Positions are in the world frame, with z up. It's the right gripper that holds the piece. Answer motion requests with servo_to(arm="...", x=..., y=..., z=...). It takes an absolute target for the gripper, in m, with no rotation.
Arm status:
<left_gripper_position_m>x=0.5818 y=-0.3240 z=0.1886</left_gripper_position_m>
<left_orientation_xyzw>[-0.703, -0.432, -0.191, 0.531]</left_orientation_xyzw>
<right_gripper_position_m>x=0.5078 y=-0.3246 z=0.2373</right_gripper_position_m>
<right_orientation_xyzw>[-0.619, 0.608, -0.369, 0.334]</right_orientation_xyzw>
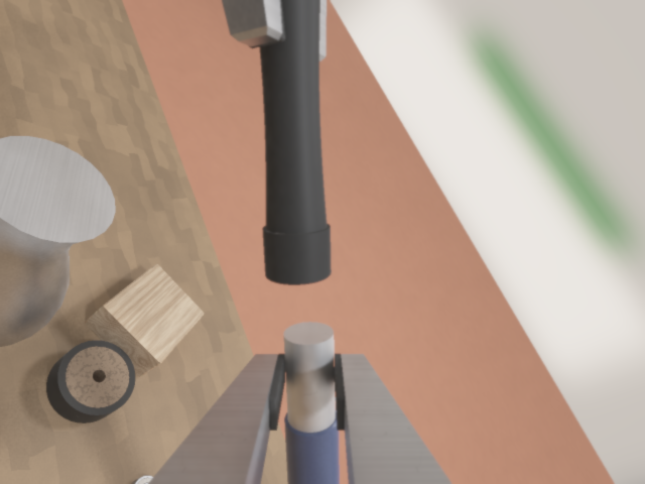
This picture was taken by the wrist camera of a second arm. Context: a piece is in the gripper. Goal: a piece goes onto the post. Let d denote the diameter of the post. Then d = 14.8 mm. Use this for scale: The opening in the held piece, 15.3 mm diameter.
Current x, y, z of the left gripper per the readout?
x=0.5818 y=-0.3240 z=0.1886

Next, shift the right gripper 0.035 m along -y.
servo_to(arm="right", x=0.5078, y=-0.3596, z=0.2373)

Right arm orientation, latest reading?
[-0.619, 0.608, -0.369, 0.334]
